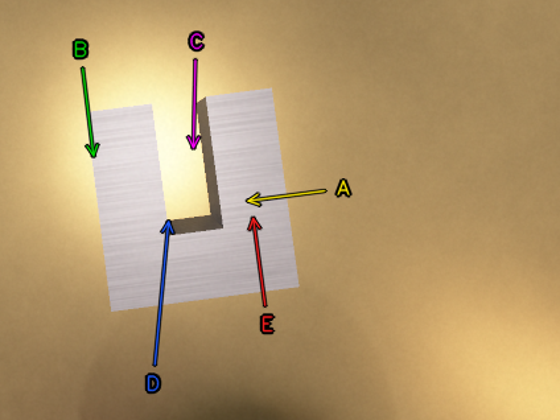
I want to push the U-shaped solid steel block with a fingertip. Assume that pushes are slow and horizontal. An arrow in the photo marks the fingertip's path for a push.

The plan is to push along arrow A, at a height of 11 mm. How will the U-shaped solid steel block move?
It slides along with almost no turn.
